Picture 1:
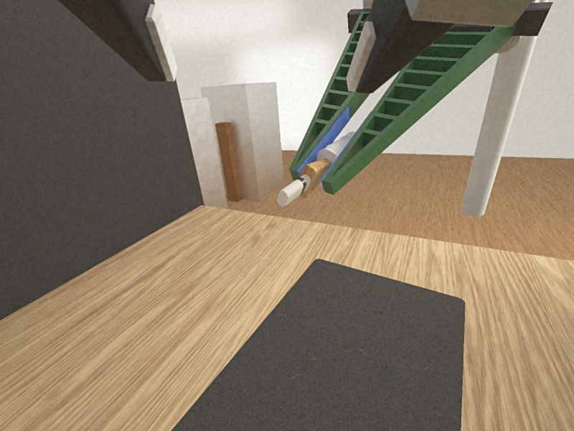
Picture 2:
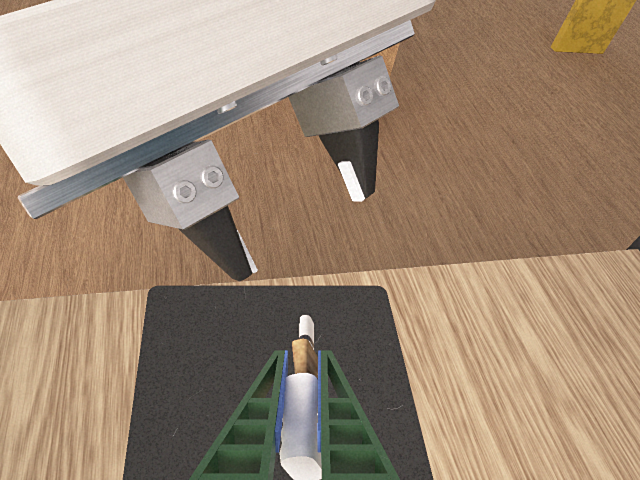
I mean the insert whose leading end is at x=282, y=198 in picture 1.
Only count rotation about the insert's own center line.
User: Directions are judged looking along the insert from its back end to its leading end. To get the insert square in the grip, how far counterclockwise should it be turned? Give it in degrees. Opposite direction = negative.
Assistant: -19
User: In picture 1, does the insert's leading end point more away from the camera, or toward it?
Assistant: toward
